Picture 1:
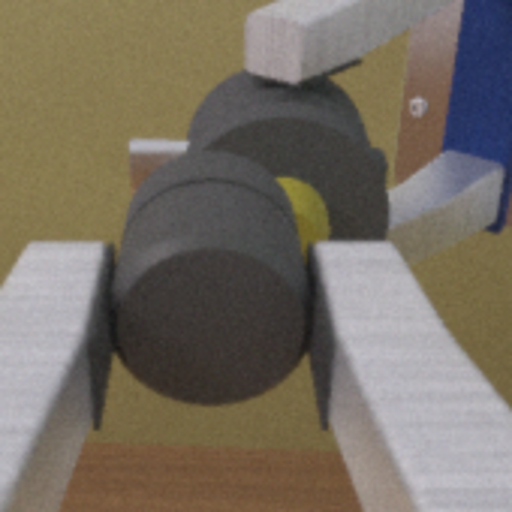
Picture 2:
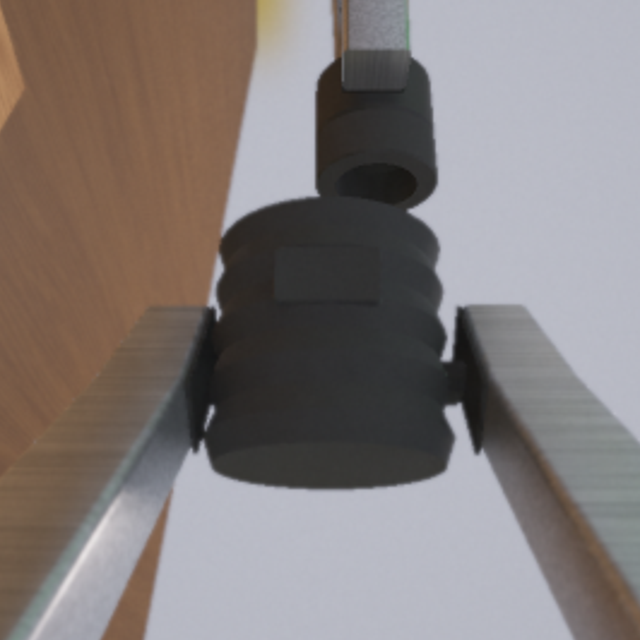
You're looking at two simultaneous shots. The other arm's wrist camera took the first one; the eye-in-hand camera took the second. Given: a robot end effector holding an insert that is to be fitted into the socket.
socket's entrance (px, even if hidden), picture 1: (210, 228)
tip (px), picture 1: (283, 242)
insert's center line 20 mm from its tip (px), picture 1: (278, 188)
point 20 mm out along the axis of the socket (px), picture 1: (210, 169)
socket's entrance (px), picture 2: (376, 186)
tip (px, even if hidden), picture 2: (329, 215)
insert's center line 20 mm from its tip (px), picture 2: (329, 328)
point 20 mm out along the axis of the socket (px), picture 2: (379, 284)
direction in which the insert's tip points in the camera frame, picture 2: [0.00, -0.89, 0.45]
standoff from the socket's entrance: 12.6 mm
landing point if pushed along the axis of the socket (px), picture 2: (329, 151)
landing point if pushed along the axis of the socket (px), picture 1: (290, 285)
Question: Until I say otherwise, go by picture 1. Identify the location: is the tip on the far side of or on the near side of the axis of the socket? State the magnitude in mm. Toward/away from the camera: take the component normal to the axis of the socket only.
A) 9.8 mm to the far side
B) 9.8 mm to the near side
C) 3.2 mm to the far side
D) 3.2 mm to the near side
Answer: A
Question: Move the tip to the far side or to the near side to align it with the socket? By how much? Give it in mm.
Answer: near side, 9.8 mm
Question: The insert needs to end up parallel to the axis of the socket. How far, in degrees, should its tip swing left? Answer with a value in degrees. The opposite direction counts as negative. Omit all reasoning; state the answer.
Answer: -2
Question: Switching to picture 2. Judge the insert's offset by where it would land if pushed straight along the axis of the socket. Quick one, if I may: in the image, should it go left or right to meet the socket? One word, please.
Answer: right
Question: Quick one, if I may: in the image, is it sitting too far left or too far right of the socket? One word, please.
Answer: left
